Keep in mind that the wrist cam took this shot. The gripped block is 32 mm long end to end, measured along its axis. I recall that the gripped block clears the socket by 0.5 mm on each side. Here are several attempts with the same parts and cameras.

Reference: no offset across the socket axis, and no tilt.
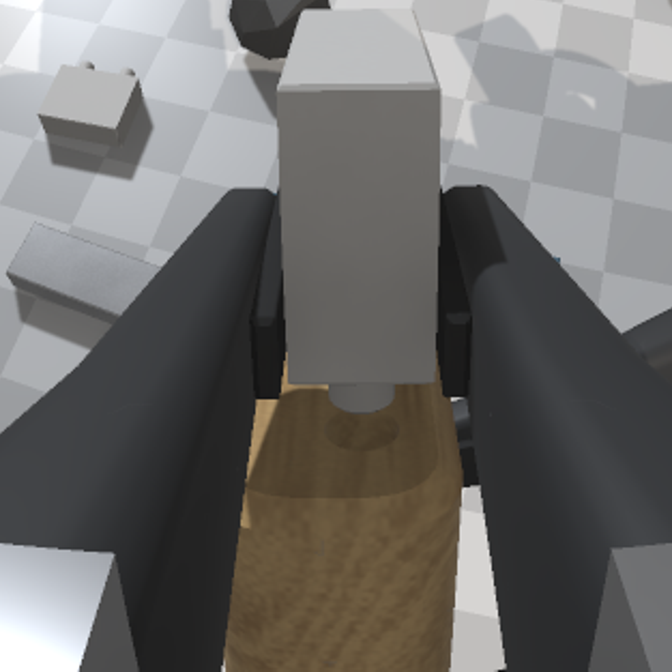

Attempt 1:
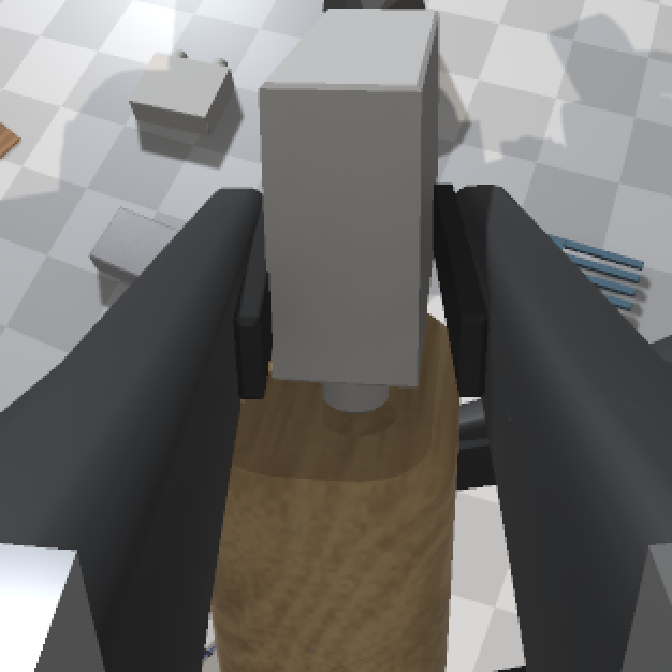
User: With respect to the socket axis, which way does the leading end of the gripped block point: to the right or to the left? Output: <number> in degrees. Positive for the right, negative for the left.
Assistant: 0
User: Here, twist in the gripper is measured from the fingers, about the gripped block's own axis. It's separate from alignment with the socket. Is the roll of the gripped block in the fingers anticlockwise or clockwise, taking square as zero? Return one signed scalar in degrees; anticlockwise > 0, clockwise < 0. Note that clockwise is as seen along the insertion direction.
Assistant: -7

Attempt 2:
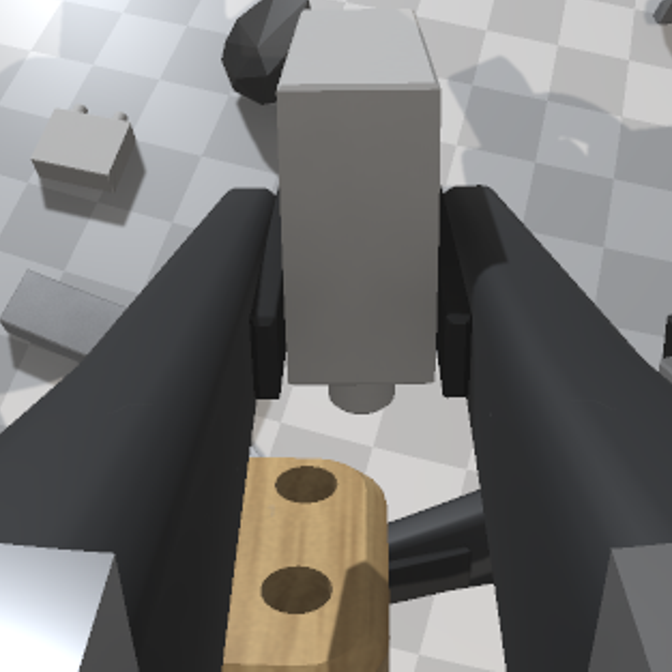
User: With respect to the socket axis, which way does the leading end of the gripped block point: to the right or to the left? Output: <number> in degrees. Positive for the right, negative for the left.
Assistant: 0
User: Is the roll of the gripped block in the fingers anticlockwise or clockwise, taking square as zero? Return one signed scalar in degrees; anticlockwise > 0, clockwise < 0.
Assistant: 0

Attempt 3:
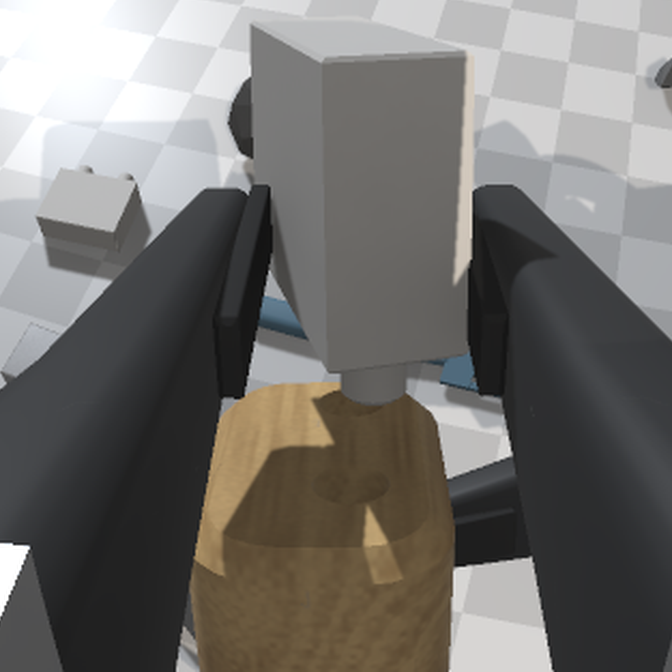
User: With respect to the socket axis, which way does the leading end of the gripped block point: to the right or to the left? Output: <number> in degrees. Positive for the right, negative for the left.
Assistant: 0
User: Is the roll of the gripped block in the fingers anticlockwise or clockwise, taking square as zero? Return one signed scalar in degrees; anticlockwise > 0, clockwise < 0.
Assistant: 16

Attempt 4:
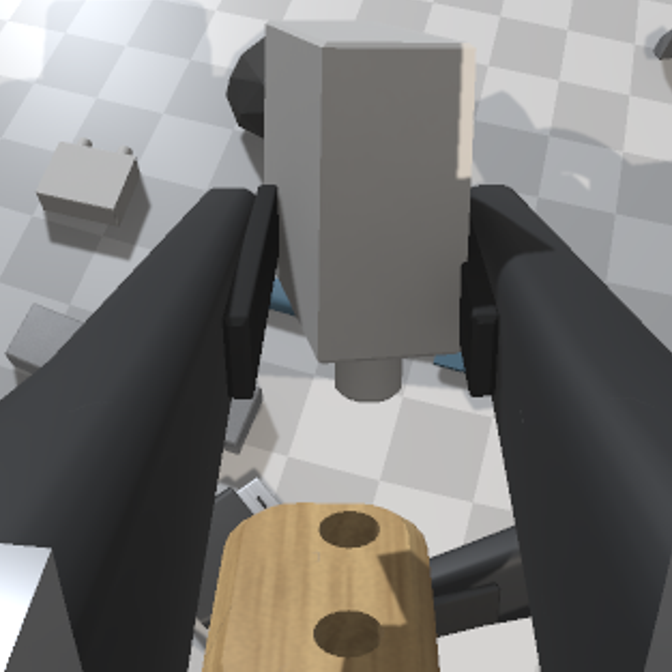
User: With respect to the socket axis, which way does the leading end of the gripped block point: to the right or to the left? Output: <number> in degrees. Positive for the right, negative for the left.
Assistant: -2
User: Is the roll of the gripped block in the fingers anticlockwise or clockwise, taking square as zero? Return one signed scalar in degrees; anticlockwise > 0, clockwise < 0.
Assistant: 13

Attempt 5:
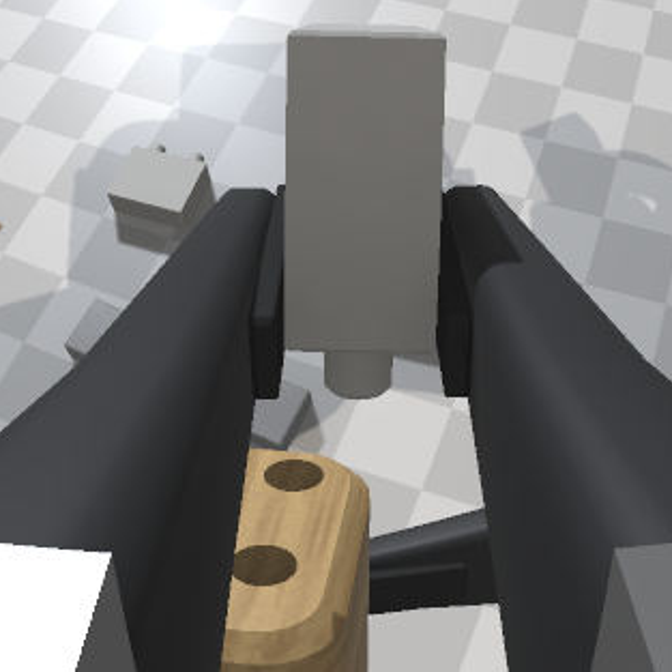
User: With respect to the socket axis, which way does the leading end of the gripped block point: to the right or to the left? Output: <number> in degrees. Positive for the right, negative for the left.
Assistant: -1
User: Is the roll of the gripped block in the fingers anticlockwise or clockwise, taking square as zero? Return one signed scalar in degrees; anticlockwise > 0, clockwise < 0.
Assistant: 0

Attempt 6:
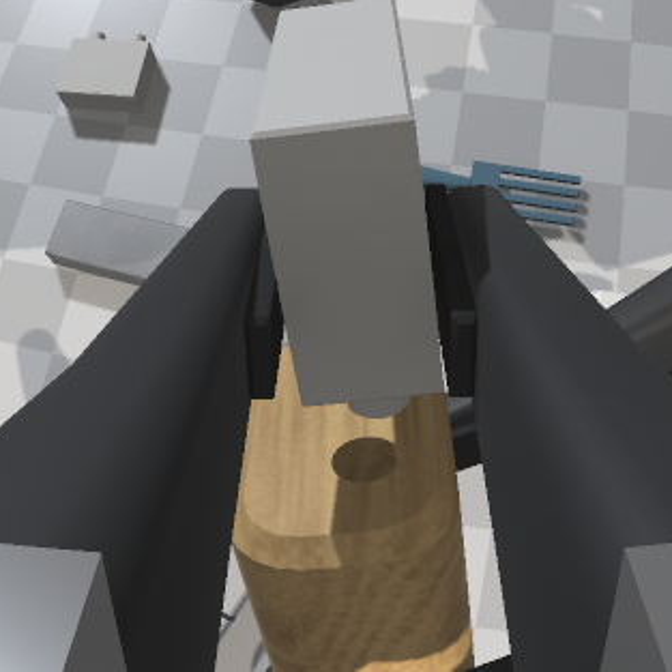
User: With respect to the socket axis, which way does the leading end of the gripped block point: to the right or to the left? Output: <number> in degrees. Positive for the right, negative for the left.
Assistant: 0
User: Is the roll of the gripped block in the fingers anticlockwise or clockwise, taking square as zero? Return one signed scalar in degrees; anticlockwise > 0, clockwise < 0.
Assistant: 0

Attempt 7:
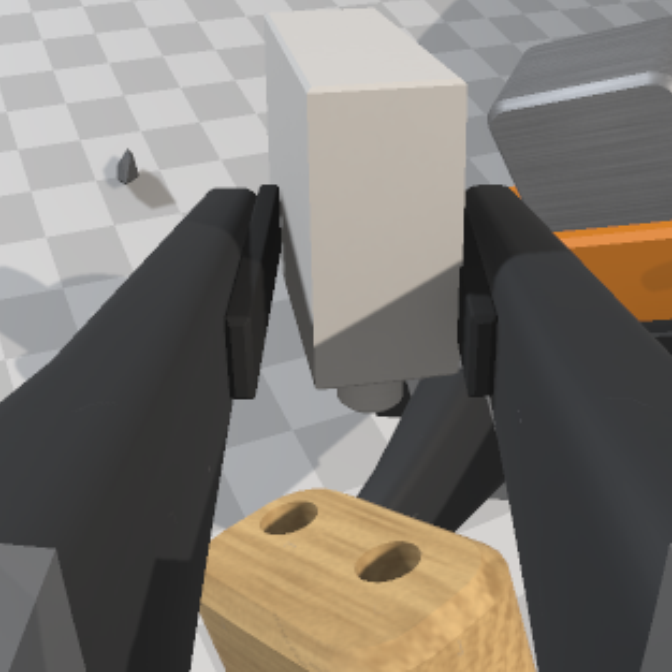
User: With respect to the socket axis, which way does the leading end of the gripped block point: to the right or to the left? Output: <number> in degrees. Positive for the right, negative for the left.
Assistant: -13
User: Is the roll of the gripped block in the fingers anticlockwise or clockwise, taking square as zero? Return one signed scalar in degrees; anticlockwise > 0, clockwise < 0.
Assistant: 11
